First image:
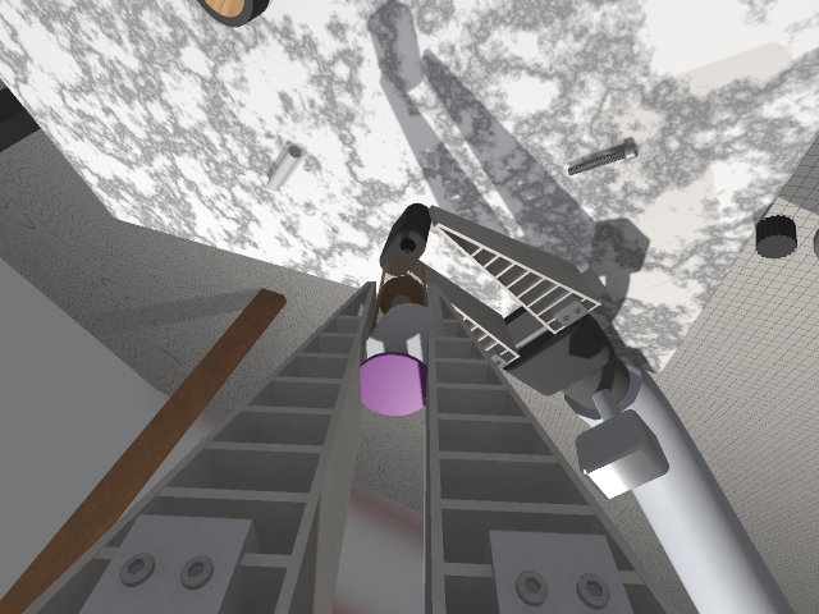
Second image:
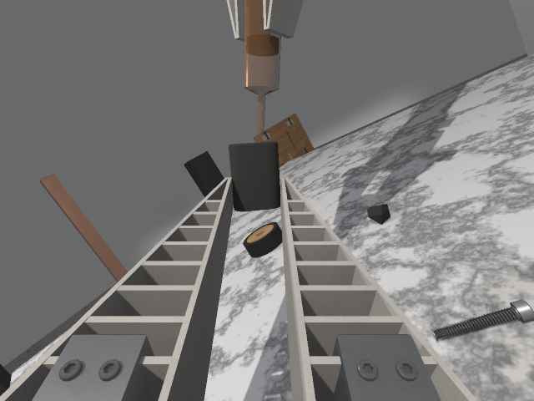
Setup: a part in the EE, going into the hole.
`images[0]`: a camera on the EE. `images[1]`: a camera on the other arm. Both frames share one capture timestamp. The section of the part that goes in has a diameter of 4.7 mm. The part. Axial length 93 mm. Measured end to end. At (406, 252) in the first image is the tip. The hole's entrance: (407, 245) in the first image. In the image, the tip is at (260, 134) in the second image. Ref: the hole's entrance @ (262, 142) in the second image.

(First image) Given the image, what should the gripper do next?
Tilt the part's rear end 4 degrees left and 3 degrees away from the camera, pivoting on its tip. Move the part 1.4 mm towards the camera. Then push it straight in.
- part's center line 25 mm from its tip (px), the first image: (404, 276)
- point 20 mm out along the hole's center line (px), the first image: (401, 265)
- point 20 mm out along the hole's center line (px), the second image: (260, 104)
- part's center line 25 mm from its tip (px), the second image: (261, 85)
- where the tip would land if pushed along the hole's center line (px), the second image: (260, 142)
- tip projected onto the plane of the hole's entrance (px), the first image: (407, 248)
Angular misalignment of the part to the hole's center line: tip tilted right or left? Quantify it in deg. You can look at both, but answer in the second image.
5 degrees left
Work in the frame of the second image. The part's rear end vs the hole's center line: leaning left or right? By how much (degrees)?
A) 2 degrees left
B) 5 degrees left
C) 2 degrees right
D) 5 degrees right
D
